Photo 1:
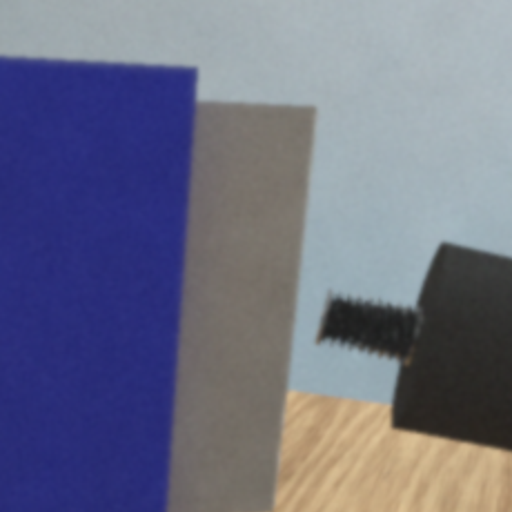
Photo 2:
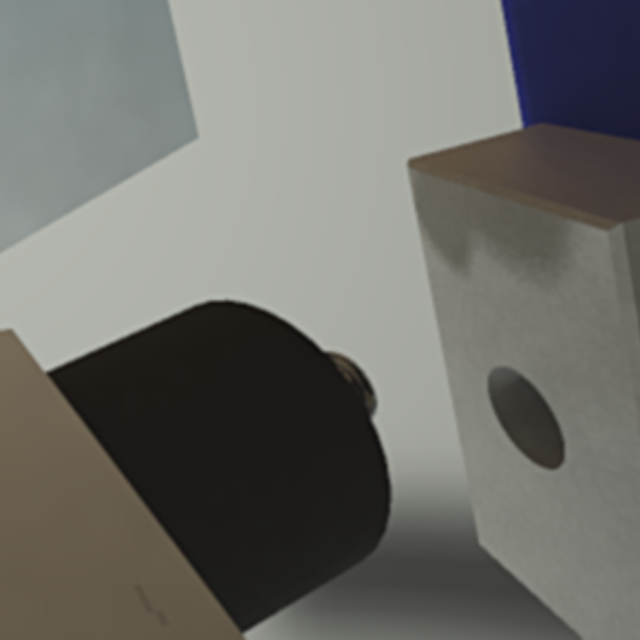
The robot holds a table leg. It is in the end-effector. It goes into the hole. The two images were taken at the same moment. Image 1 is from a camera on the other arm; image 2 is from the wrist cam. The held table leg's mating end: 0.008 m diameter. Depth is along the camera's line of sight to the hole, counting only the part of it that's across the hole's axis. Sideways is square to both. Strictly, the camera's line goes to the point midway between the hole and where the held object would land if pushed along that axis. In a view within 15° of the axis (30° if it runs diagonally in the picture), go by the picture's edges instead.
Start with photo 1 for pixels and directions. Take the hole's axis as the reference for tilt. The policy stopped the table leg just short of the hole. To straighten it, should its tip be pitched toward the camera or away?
Its tip should be pitched toward the camera.
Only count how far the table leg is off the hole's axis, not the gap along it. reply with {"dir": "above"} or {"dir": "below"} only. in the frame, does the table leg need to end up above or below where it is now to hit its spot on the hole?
{"dir": "above"}
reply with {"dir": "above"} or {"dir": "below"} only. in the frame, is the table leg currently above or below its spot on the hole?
{"dir": "below"}
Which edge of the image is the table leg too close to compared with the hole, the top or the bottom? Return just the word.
bottom
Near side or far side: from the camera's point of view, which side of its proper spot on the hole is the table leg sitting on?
Far side
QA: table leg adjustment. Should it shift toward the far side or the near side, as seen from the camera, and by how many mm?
Near side, 6.6 mm
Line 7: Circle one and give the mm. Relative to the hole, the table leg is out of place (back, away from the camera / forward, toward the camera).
Back, away from the camera, 6.6 mm
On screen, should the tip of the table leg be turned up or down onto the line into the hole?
down
